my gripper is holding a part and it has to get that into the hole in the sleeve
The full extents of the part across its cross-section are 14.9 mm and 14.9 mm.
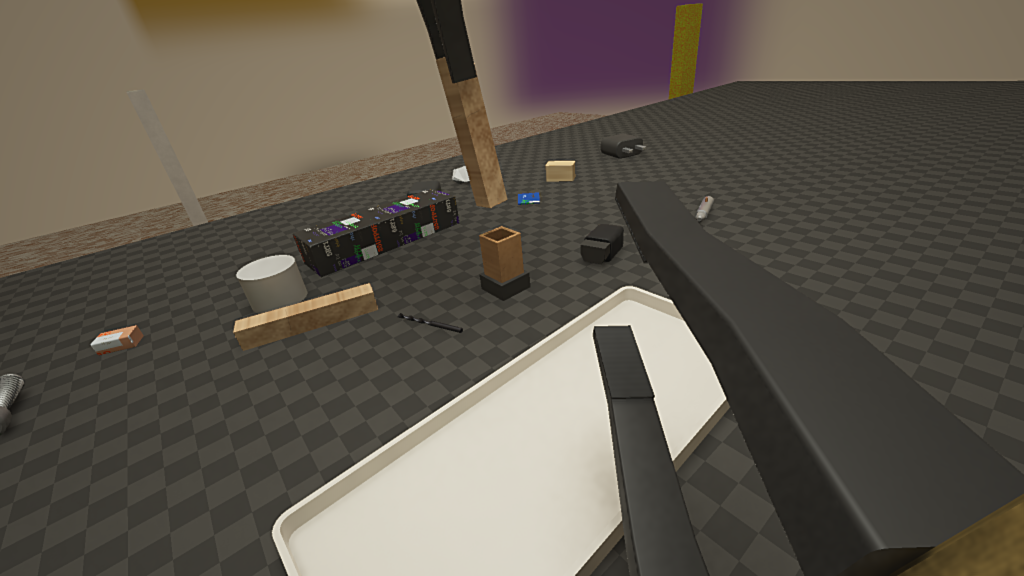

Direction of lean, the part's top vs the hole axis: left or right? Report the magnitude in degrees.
8 deg left

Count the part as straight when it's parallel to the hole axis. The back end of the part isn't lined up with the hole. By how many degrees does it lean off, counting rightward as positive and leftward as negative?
-8°

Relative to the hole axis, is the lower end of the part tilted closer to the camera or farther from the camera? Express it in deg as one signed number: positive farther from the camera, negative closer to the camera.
-2

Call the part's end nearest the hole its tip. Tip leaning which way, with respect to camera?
Toward the camera.

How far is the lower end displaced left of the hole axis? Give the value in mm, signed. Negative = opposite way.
3

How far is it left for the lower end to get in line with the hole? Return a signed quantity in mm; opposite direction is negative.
-3

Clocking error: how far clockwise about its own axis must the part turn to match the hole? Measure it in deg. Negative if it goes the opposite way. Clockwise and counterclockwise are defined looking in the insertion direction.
1

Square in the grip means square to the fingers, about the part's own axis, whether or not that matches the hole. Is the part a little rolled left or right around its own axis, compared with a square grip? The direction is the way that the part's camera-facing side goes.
right

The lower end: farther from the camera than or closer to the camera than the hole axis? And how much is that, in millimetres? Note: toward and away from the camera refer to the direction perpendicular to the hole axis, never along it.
1 mm closer
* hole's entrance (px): [499, 233]
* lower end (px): [492, 203]
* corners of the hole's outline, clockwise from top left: [482, 234], [501, 227], [516, 233], [497, 240]
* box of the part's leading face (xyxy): [476, 198, 507, 208]
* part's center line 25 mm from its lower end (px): [482, 165]
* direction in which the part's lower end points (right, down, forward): [0.23, 0.86, 0.47]
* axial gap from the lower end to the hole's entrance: 23 mm
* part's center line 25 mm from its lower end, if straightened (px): [487, 164]
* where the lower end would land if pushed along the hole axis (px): [495, 234]
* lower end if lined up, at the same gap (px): [495, 202]
